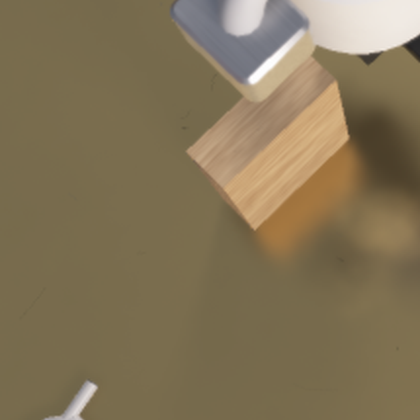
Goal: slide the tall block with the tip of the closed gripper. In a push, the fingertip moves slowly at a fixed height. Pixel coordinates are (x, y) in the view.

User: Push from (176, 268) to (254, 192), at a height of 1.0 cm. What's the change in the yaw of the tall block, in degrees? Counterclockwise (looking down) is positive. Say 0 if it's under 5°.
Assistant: 0
